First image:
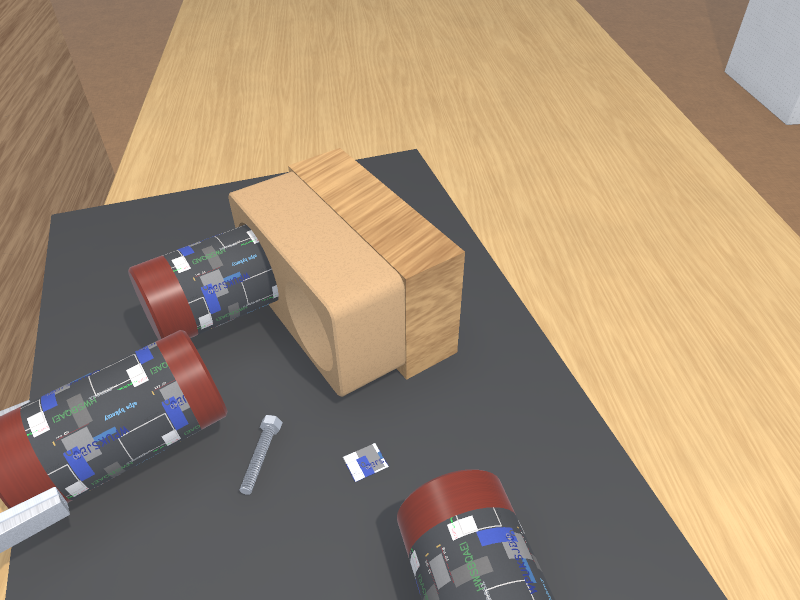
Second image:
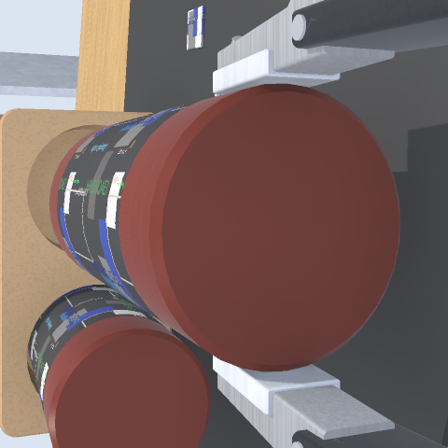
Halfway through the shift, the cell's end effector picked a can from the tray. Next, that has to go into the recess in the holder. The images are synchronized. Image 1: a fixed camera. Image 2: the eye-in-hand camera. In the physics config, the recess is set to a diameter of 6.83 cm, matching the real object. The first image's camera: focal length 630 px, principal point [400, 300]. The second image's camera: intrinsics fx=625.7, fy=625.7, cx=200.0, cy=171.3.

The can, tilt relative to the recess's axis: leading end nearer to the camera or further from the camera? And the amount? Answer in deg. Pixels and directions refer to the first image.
3° nearer

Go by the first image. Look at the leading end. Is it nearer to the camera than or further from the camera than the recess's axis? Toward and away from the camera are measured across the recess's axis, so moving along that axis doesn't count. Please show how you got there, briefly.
Leading end at [205, 371], recess at [308, 326]
Gap along the axis ≈ 74.0 mm
Pushed straight in, it lands at [306, 325]
Its miss has a component of 0.8 px further from the camera
Scale that way ≈ 0.38 px/mm
Offset = 0.8 / 0.38 = 2.1 mm
So: further

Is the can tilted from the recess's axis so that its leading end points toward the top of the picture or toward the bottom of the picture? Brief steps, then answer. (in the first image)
Leading end at [205, 371]
50 mm back along its center line: [131, 410]
If it were straight, that would be at [129, 407]
The difference has a component of 3.6 px toward the bottom of the picture
At about 1.61 px/mm, that's 3.6 / 1.61 = 2.2 mm
Its back end leans asin(2.2 / 50) = 3° that way, so its leading end points toward the top of the picture
So: up
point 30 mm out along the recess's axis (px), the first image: [268, 344]
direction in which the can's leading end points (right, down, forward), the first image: [0.83, -0.44, 0.36]
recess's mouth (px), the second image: [95, 191]
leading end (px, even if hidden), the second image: [128, 202]
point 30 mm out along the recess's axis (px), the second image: [106, 192]
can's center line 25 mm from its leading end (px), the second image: [147, 205]
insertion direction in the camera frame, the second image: [-0.33, 0.00, 0.94]
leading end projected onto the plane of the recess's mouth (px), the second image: [96, 195]
